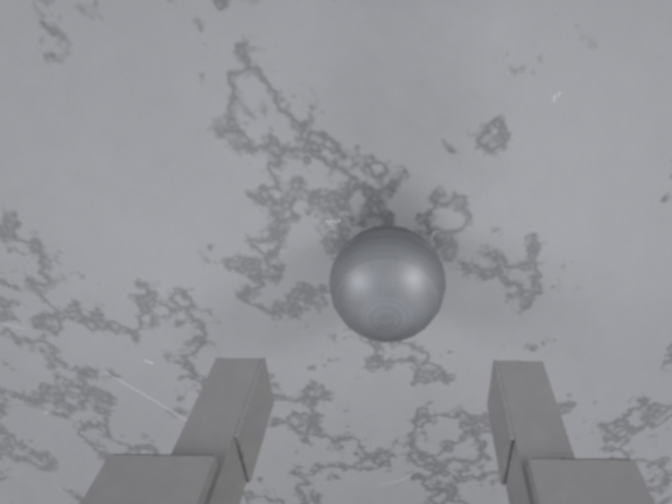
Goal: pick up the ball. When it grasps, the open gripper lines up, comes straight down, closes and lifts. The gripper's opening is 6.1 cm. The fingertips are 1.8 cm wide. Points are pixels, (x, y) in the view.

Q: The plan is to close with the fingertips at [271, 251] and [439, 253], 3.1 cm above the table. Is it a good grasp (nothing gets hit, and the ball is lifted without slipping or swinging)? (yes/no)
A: no
